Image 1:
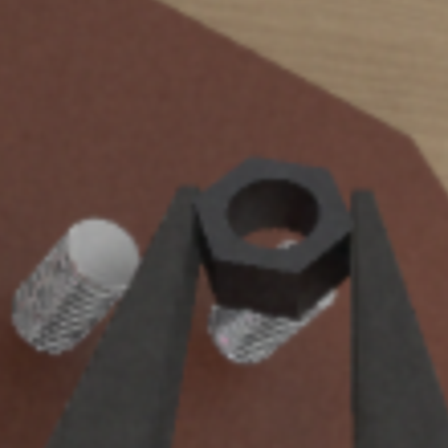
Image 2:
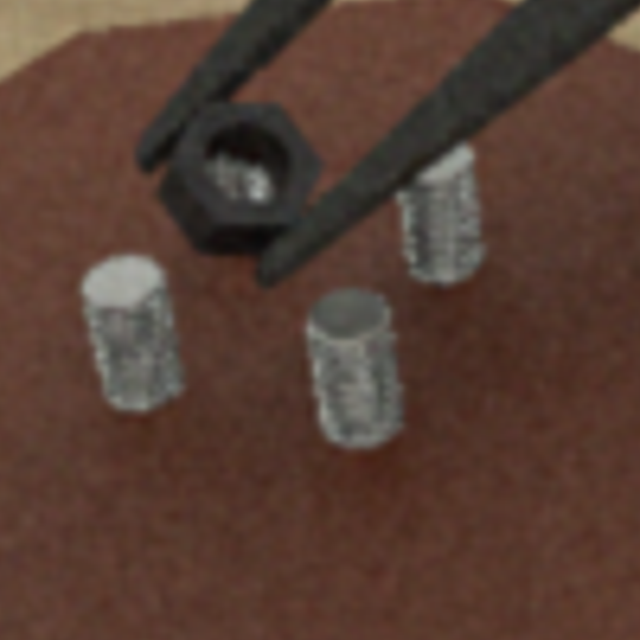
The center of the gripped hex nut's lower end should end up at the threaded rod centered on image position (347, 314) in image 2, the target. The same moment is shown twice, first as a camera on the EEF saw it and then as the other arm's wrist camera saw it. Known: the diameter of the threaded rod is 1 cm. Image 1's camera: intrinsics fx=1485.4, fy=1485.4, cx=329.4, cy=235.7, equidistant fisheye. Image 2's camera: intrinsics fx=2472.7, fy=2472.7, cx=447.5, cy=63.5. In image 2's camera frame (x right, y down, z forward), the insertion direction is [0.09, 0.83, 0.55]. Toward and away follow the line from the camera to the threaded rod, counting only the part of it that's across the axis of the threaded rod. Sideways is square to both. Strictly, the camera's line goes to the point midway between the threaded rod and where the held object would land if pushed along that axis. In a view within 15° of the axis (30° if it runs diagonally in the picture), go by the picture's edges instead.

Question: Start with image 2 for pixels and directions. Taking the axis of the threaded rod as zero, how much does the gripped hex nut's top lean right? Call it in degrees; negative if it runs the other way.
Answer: 19
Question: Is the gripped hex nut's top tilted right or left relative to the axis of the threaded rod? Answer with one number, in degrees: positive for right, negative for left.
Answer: 19
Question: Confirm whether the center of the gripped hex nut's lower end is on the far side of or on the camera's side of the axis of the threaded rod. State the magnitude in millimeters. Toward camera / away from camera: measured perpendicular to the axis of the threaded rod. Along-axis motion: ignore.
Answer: far side, 12.1 mm
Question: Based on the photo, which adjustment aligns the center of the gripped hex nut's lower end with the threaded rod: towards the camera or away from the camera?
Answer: towards
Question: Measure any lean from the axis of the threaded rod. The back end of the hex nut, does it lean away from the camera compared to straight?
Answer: No
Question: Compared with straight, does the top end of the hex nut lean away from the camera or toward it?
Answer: toward
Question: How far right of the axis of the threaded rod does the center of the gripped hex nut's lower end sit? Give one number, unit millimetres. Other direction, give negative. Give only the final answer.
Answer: -11.4
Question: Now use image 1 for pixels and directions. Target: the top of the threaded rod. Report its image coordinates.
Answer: (105, 253)
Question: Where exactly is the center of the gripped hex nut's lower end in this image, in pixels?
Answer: (274, 262)
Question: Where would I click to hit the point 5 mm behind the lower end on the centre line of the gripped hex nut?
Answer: (273, 233)
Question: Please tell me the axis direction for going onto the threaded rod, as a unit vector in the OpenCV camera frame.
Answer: [-0.56, 0.50, 0.66]
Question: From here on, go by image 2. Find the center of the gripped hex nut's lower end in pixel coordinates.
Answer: (230, 197)
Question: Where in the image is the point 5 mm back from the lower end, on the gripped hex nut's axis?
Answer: (240, 177)
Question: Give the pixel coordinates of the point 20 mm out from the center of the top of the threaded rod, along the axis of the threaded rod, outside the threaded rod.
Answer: (328, 175)
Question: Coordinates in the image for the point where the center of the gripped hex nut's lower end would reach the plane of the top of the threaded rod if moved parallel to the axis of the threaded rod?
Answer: (242, 266)
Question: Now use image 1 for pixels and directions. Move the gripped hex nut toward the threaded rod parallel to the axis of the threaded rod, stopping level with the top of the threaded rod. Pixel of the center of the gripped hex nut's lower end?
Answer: (228, 305)
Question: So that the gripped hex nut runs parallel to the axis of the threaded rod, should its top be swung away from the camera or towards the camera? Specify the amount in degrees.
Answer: away, 14°
